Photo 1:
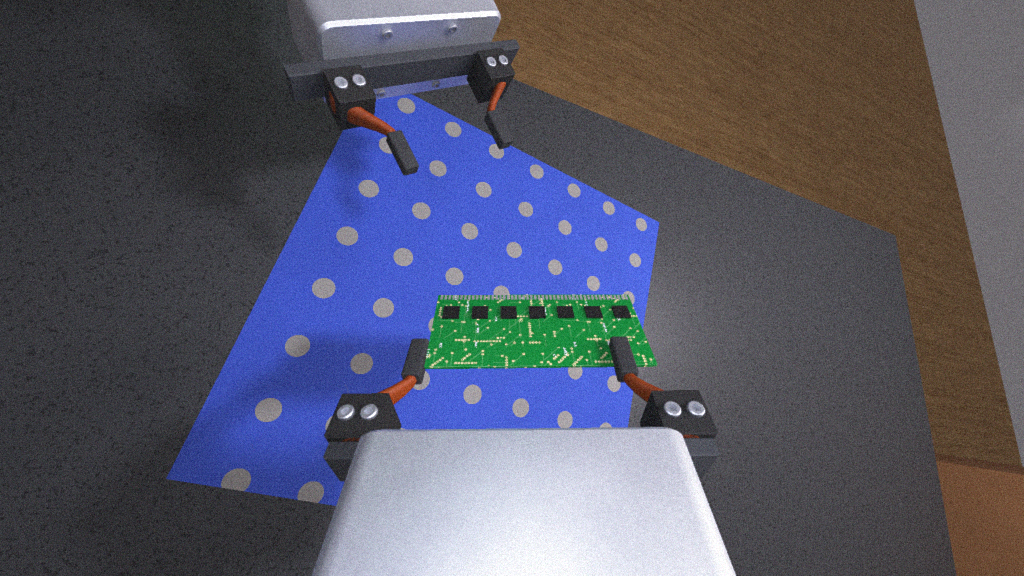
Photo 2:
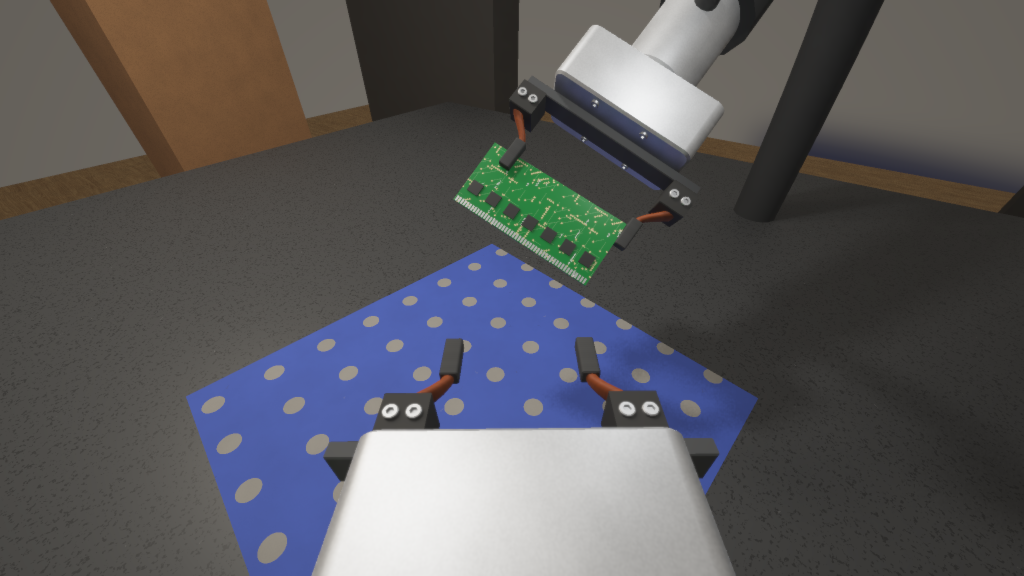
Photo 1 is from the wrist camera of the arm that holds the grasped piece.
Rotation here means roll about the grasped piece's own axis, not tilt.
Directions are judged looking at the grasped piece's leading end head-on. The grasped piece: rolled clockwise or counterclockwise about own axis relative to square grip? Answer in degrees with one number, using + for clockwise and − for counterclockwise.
-2
